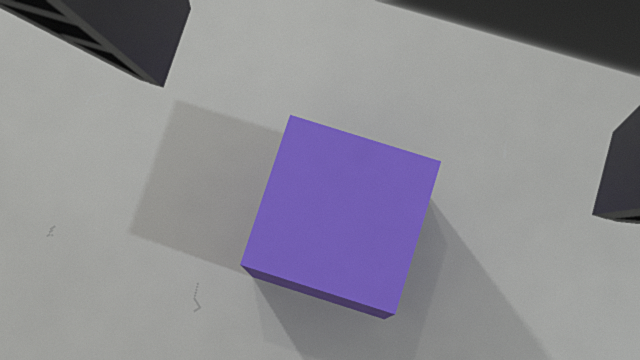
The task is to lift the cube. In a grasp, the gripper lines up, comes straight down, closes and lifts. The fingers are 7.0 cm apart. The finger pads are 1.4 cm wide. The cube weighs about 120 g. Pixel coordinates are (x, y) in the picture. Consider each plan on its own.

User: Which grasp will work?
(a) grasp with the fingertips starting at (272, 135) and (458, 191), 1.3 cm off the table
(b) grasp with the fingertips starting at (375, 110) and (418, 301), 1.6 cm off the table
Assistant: (a)

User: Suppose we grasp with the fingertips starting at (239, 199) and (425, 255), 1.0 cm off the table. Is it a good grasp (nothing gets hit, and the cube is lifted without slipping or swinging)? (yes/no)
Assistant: yes

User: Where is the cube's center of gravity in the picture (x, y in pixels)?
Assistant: (340, 223)

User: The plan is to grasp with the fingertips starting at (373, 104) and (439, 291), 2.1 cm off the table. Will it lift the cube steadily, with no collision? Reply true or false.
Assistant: false

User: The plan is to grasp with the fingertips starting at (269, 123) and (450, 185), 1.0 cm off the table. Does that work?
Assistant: Yes

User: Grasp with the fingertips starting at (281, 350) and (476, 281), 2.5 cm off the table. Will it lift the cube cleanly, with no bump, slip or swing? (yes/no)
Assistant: no

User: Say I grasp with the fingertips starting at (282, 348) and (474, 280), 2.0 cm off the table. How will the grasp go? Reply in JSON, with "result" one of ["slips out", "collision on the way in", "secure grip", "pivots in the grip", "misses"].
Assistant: {"result": "slips out"}

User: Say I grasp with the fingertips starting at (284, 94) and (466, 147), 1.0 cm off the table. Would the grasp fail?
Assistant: Yes
